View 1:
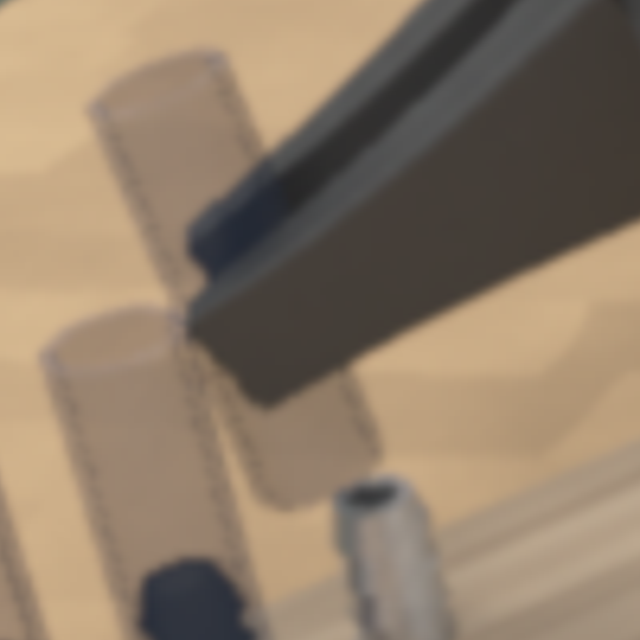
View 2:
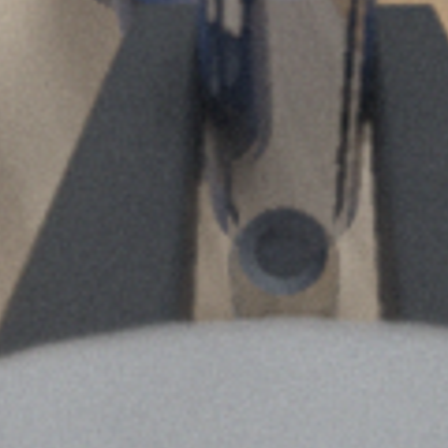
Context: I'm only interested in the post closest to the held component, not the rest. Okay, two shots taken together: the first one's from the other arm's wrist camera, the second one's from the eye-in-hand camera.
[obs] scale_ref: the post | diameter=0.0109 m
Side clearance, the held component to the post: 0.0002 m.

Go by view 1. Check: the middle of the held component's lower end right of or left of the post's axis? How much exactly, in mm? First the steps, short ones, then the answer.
Lower end at (320, 473), post at (372, 495)
Gap along the axis ≈ 3.7 mm
Pushed straight on, it lands at (328, 504)
Its miss has a component of 44.9 px left
Scale that way ≈ 9.96 px/mm
Offset = 44.9 / 9.96 = 4.5 mm
=> 4.5 mm left
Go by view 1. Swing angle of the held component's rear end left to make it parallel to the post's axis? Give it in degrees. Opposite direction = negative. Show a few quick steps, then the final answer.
Lower end at (320, 473)
30 mm back along its center line: (210, 211)
If it were straight, that would be at (251, 201)
The difference has a component of 42.3 px left
At about 10.52 px/mm, that's 42.3 / 10.52 = 4.0 mm
Its rear end leans asin(4.0 / 30) = 8° that way, so its lower end points right
=> -8
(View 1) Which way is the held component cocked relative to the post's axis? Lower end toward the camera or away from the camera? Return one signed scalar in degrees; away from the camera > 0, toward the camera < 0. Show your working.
If it were straight, the held component would be seen about 63° from end-on
It's seen about 65° from end-on
Its rear end leans 65 - 63 = 2° away from the camera, so its lower end points toward the camera
=> -2
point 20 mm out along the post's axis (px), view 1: (328, 319)
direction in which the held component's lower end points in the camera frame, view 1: [0.32, 0.85, 0.42]
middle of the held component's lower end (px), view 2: (284, 191)
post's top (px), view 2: (283, 250)
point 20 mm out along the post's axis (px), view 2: (280, 179)
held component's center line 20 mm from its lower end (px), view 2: (285, 82)
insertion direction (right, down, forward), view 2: [0.02, 0.49, 0.87]
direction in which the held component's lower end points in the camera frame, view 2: [0.00, 0.61, 0.79]
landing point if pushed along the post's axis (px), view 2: (285, 204)
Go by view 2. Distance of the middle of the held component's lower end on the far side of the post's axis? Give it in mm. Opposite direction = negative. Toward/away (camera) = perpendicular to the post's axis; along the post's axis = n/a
+4.5
